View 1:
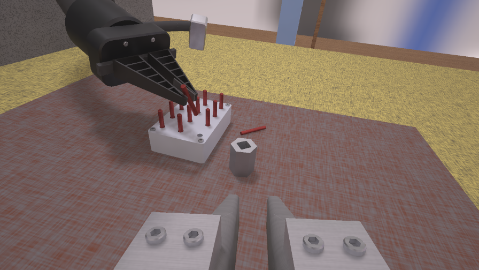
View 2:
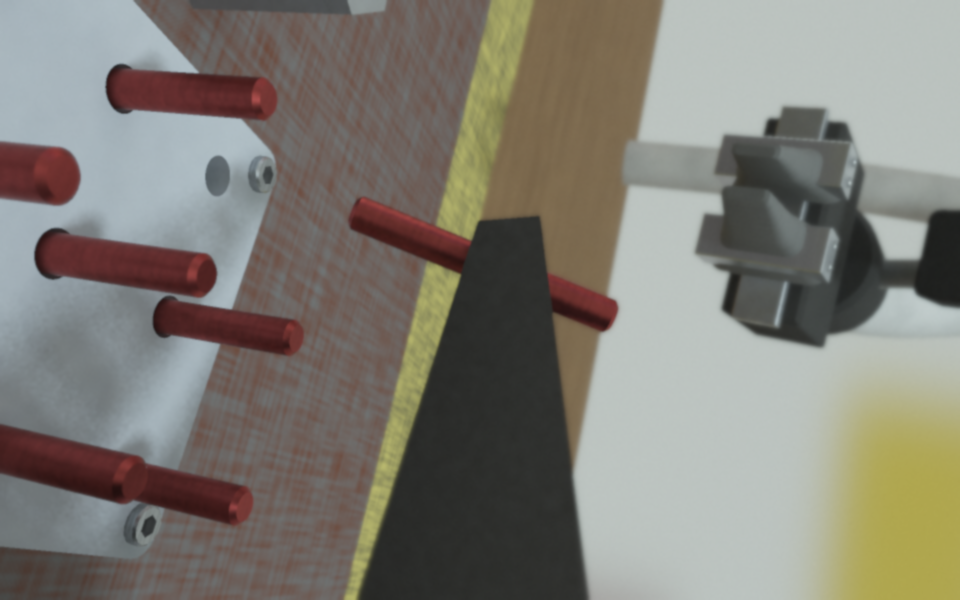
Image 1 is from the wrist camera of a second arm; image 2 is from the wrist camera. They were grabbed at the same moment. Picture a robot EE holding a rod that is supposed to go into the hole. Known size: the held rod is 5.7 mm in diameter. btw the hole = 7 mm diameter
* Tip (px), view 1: x=196, y=114
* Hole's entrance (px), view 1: x=199, y=135
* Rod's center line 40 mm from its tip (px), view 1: x=184, y=88
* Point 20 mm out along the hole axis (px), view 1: x=199, y=121
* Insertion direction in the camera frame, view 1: [-0.07, 0.82, 0.56]
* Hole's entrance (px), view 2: x=217, y=176
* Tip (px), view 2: x=353, y=211
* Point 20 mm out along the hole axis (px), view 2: x=322, y=187
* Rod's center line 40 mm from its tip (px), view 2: x=587, y=307
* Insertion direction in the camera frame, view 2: [-0.95, -0.13, 0.29]
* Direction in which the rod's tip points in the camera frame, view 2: [-0.92, -0.38, -0.03]
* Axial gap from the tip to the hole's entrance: 27.4 mm
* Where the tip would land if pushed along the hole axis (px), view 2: x=205, y=194
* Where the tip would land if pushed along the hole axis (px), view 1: x=197, y=133
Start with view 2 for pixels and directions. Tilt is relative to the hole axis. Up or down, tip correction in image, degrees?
Down 16.1°
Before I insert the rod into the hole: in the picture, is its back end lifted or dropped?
Dropped
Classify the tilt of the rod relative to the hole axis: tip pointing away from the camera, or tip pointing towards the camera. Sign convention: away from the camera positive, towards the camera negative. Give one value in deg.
-17.5
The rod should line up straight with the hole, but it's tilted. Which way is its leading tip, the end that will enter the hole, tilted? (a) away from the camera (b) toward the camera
b
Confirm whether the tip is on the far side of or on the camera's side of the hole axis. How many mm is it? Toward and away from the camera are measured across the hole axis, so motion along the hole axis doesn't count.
Camera's side, 3.1 mm
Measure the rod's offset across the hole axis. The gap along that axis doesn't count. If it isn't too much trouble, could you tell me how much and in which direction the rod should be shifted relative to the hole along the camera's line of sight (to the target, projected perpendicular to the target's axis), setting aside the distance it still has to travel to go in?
3.1 mm away from the camera
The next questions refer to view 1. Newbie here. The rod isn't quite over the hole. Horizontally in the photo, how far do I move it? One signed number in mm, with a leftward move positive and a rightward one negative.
-3.2 mm
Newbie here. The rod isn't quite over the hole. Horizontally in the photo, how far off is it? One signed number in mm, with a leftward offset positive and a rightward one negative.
+3.2 mm
